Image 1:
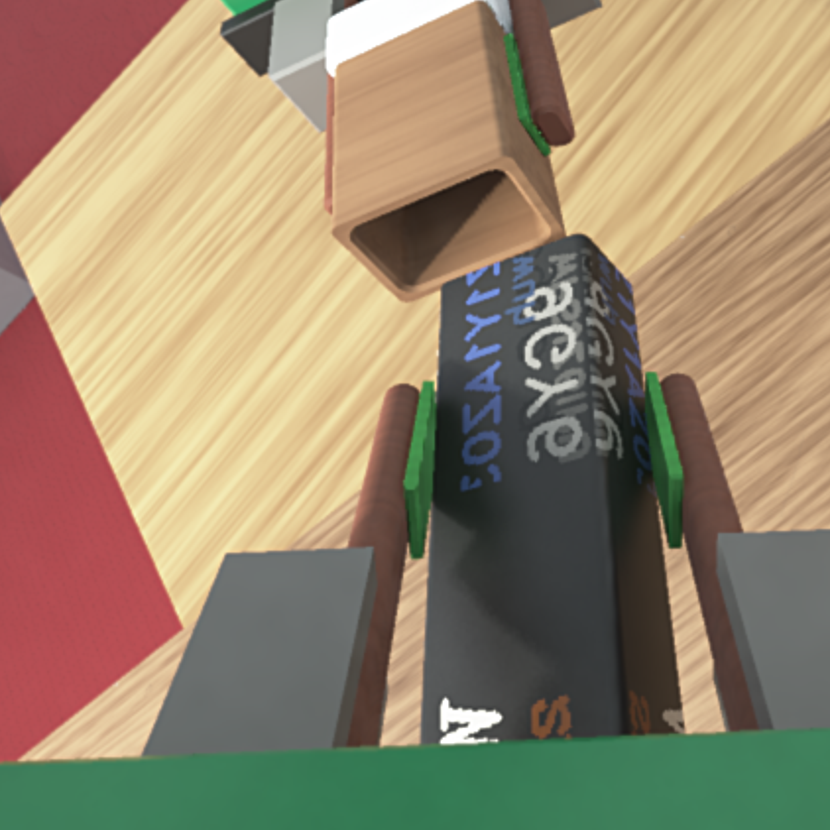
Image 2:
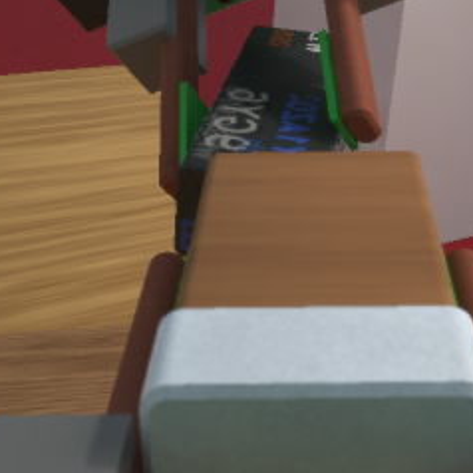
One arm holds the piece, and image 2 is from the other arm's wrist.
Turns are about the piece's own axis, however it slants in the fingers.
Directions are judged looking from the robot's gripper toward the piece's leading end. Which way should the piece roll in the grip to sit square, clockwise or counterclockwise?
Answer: Clockwise
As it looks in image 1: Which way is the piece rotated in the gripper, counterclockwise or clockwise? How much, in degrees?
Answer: 29° counterclockwise
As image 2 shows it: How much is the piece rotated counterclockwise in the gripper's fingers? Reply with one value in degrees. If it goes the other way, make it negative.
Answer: -29
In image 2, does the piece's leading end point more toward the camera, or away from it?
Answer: Toward
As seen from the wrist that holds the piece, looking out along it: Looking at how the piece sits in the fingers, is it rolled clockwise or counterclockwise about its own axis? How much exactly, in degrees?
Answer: 29° counterclockwise
